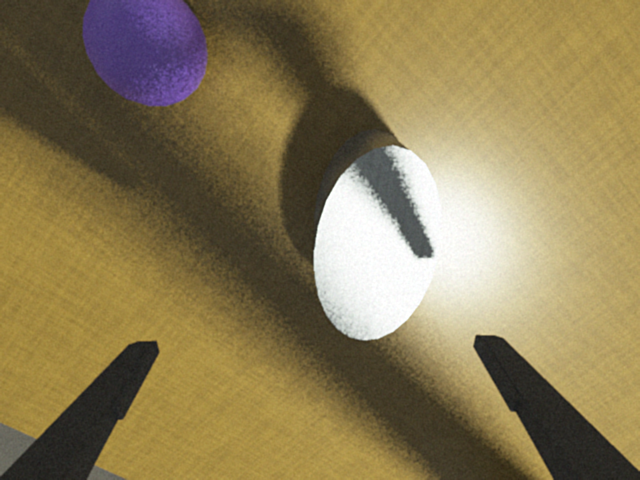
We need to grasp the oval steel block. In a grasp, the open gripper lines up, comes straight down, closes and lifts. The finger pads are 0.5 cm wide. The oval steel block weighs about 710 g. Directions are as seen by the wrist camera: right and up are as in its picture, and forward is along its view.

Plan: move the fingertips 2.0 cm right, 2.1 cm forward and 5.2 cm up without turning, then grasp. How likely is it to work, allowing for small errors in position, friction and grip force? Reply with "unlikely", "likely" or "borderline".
borderline
